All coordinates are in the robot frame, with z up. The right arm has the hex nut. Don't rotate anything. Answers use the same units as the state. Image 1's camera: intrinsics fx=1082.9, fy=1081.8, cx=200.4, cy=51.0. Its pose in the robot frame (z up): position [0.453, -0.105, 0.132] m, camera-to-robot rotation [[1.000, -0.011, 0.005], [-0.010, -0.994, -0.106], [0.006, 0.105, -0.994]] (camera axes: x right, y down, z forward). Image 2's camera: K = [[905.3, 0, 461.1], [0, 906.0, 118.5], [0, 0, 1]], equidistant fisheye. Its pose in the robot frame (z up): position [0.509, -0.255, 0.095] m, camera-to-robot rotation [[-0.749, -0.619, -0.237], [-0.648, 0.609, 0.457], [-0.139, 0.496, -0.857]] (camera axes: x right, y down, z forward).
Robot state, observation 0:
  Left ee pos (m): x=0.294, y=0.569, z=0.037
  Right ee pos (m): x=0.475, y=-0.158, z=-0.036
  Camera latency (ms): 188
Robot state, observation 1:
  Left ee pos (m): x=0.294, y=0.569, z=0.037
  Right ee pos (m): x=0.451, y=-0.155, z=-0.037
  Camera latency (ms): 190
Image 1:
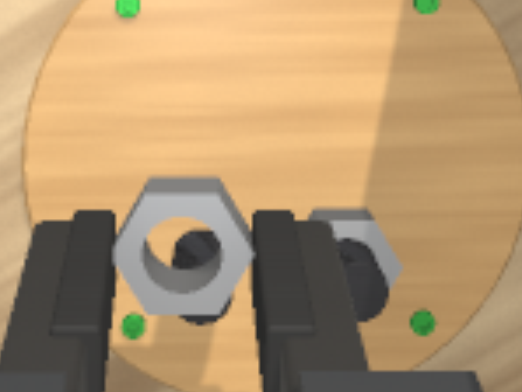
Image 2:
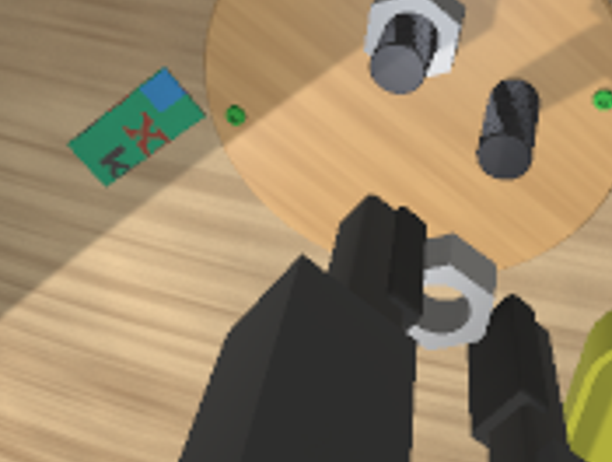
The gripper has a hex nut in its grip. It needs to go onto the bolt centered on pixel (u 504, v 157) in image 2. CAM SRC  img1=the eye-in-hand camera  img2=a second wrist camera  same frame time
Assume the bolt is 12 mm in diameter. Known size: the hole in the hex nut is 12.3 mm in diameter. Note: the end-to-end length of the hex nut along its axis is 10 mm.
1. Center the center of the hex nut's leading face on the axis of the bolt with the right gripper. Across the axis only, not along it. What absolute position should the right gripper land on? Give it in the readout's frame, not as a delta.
x=0.454, y=-0.172, z=-0.037
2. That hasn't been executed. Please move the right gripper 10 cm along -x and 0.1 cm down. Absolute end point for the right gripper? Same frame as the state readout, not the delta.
x=0.351, y=-0.155, z=-0.038
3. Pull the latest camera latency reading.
190 ms
